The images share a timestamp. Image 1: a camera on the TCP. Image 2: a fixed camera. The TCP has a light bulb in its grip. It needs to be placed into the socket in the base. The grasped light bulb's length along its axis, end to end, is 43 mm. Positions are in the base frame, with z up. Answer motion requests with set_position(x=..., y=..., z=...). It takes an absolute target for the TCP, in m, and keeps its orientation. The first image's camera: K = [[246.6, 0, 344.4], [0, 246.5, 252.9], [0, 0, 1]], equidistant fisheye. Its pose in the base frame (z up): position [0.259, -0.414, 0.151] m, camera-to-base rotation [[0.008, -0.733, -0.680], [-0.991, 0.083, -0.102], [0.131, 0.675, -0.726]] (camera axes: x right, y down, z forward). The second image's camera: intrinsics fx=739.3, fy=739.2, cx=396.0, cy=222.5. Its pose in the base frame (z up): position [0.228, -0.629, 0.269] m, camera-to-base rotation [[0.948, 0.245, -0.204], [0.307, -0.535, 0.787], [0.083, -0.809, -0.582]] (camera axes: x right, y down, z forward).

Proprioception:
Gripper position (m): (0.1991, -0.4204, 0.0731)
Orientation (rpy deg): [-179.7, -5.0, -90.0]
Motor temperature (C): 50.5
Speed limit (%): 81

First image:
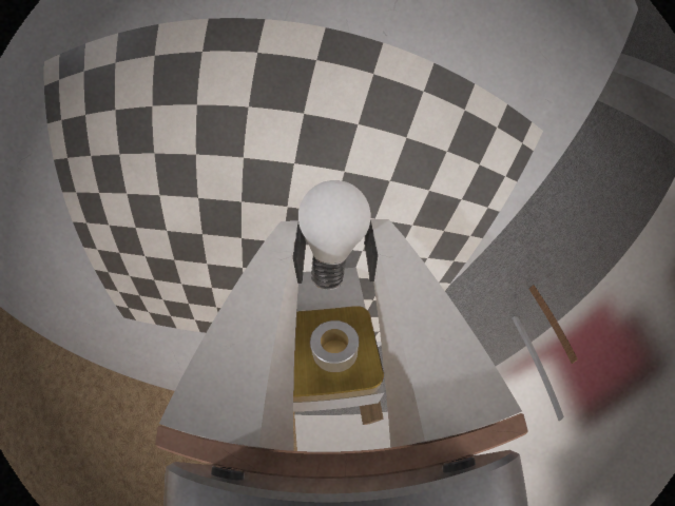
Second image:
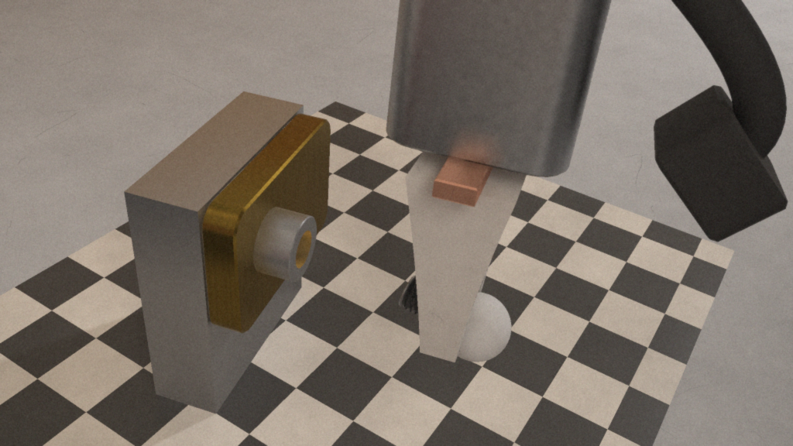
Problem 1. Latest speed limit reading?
81%
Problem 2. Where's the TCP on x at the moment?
0.1991 m
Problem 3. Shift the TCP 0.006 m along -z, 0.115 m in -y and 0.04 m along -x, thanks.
set_position(x=0.1591, y=-0.5354, z=0.0671)
